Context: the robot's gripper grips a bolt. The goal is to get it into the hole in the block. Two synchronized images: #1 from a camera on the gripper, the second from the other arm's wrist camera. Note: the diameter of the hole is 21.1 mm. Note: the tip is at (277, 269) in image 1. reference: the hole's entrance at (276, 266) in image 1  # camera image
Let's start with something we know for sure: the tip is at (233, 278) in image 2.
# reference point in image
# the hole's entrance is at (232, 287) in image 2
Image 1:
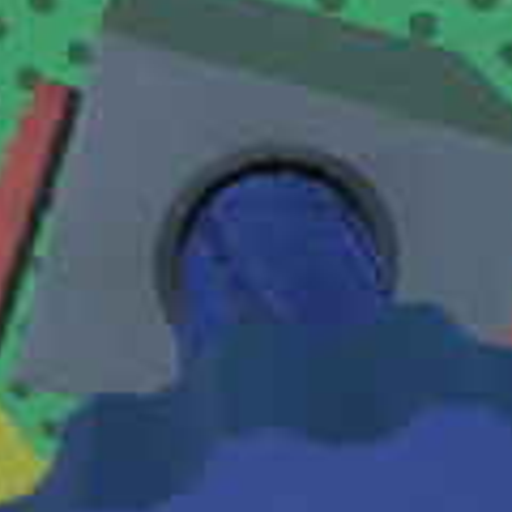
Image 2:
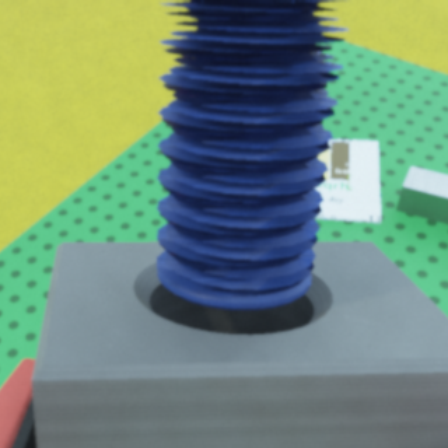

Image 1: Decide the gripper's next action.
It's lined up and straight, so slide it straight in.
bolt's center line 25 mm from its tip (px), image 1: (289, 334)
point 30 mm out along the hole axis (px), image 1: (291, 345)
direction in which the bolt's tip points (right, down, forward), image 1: [0.00, -0.39, 0.92]
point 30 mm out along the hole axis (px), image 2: (253, 26)
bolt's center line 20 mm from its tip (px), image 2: (246, 113)
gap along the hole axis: 1.3 mm
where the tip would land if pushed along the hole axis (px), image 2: (232, 287)
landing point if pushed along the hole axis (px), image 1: (276, 266)
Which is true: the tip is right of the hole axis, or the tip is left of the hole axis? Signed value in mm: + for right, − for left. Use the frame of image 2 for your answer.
0.0
